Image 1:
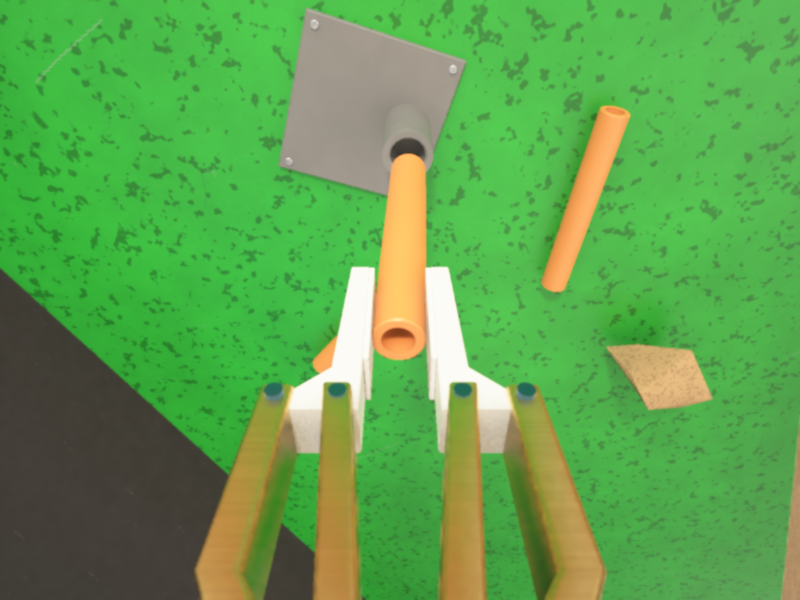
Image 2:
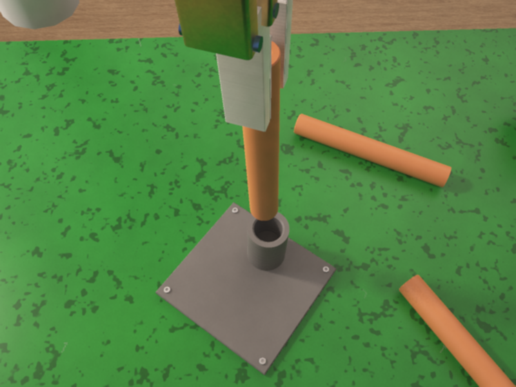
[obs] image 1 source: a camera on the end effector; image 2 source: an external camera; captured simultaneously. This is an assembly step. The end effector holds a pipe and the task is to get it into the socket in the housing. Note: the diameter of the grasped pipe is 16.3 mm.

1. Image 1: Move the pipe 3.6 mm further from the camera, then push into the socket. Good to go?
Not yet. Tilt the pipe's back end 2 deg to the right and 3 deg further from the camera, pivoting on its tip. Then make that move, and guide it straight in.
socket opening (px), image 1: (407, 156)
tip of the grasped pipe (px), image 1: (408, 170)
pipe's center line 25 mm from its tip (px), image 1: (407, 194)
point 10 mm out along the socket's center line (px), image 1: (407, 165)
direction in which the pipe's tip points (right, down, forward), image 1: [0.04, -0.61, 0.79]
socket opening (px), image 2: (268, 228)
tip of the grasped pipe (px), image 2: (264, 208)
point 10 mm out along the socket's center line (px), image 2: (269, 220)
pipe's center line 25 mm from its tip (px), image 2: (263, 186)
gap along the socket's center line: 23.1 mm
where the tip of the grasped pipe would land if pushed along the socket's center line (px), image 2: (262, 226)
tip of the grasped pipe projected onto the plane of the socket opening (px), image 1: (407, 149)
